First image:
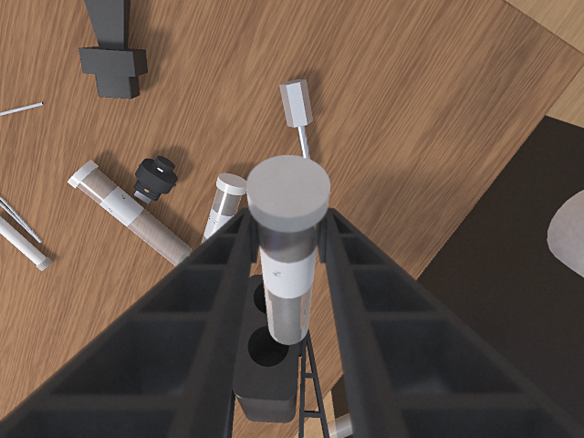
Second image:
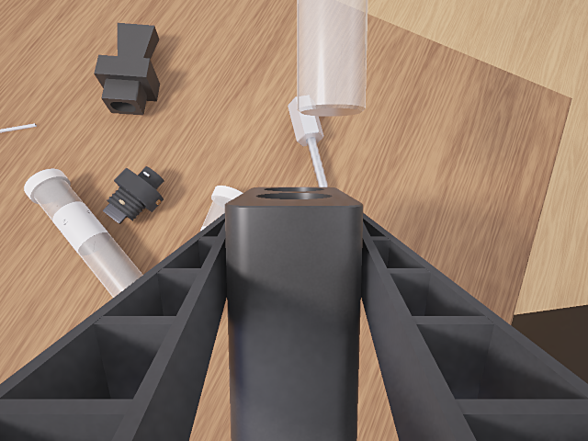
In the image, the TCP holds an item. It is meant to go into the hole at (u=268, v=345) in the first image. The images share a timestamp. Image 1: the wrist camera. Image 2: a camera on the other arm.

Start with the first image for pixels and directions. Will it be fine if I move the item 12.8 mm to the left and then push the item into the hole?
Yes. It's already straight, so go ahead.
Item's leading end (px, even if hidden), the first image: (288, 325)
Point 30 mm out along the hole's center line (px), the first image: (266, 327)
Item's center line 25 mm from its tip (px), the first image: (288, 307)
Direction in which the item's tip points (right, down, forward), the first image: [-0.01, 0.60, 0.80]
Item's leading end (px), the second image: (330, 112)
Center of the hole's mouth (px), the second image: (294, 195)
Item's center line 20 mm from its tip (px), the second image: (331, 50)
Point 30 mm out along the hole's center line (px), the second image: (294, 105)
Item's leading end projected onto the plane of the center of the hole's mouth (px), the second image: (329, 195)
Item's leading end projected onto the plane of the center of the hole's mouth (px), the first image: (288, 342)

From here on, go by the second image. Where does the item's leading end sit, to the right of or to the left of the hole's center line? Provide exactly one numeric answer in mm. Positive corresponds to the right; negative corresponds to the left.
+12.4

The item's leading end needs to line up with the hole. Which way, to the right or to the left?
Left
